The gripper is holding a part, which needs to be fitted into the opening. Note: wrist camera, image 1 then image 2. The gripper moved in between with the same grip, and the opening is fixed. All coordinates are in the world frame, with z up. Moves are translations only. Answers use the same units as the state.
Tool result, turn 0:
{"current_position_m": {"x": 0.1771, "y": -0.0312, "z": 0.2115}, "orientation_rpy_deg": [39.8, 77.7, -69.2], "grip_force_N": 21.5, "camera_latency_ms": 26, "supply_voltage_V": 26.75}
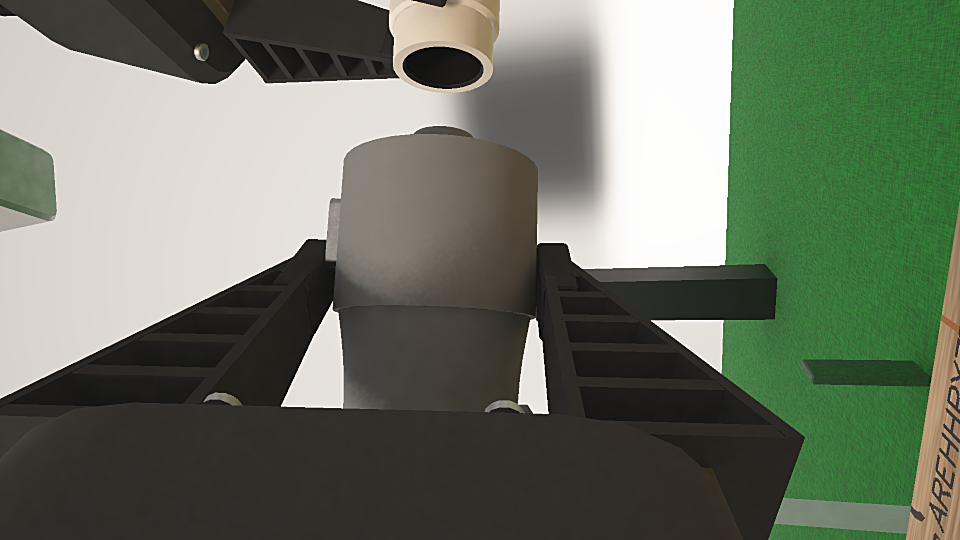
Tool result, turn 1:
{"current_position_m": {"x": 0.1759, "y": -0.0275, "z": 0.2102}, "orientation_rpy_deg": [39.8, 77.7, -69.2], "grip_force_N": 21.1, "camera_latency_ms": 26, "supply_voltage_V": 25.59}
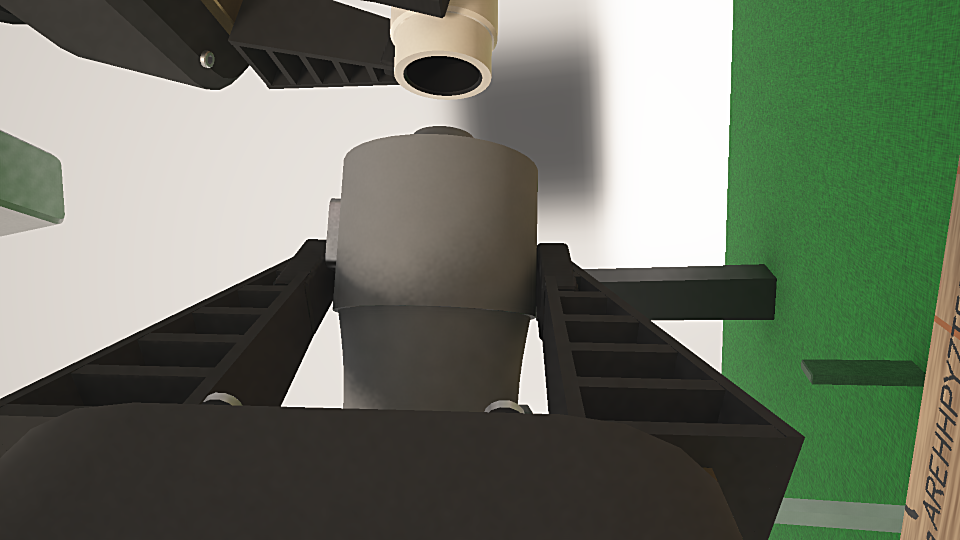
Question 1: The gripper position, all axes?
{"x": 0.1759, "y": -0.0275, "z": 0.2102}
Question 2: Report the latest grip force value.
21.1 N
